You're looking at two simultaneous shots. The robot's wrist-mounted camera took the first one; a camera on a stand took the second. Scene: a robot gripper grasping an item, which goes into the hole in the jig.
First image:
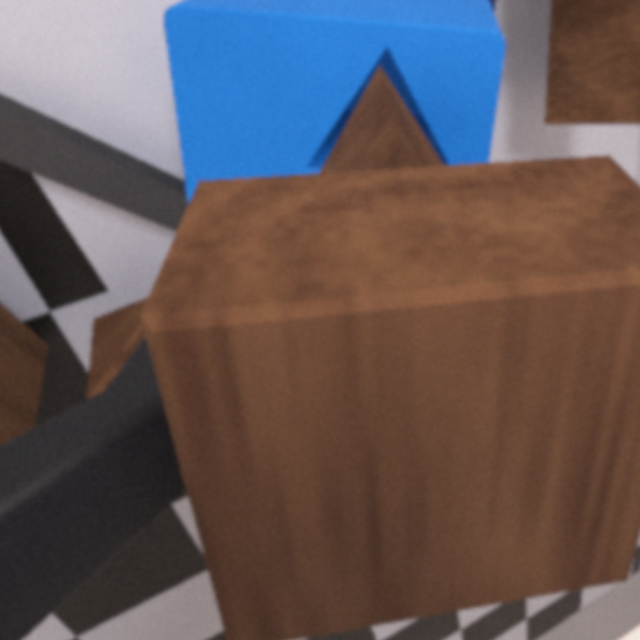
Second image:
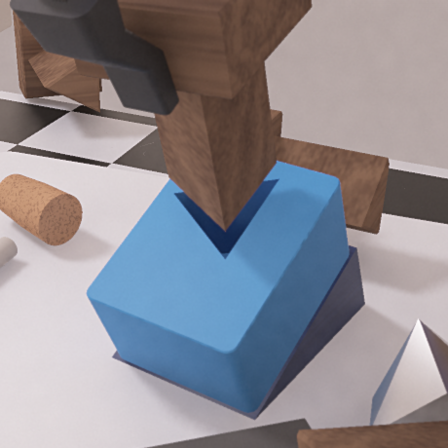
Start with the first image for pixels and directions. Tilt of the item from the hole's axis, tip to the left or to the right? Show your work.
Tip at (381, 153)
50 mm back along its center line: (409, 300)
If it were straight, that would be at (351, 309)
The difference has a component of 54.8 px to the right
At about 6.77 px/mm, that's 54.8 / 6.77 = 8.1 mm
Its rear end leans asin(8.1 / 50) = 9° that way, so its tip points to the left
Answer: Left

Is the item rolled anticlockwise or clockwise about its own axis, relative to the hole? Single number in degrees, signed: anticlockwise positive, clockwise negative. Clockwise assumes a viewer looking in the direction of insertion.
4

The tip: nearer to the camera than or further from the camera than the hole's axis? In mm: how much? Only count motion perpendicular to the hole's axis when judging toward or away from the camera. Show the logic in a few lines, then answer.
The first image: tip at (381, 153), hole at (383, 133)
The second image: tip at (223, 192), hole at (225, 209)
Let g be the gap along the axis, d the offset away from the first image's camera, and s the offset to the right in the first image
s ≈ 0.6 mm
In the first image it looks 4.6 mm out along the axis: 0.44 g + 0.9 d = 4.6
In the second image it looks 5.6 mm out along the axis: 0.68 g - 0.56 d + 0.47 s = 5.6
Solving: g = 8.6 mm, d = 0.9 mm
Answer: Further, 0.9 mm

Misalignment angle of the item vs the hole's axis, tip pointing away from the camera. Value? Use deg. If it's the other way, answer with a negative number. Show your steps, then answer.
Tip at (381, 153)
50 mm back along its center line: (409, 300)
If it were straight, that would be at (351, 309)
The difference has a component of 15.5 px nearer to the camera
At about 5.17 px/mm, that's 15.5 / 5.17 = 3.0 mm
Its rear end leans asin(3.0 / 50) = 3° that way, so its tip points further from the camera
Answer: 3

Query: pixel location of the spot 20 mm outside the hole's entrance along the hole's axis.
(374, 174)

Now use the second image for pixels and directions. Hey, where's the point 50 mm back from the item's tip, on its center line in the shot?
(199, 56)

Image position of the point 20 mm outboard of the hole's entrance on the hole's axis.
(213, 168)

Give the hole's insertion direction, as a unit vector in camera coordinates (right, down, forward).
[0.22, 0.58, 0.78]

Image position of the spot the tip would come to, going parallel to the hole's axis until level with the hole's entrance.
(228, 209)

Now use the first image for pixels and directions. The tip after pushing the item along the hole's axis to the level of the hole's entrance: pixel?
(384, 137)

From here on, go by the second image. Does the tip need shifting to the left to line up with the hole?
Yes

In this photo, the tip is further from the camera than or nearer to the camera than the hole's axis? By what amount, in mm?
Nearer, 0.3 mm
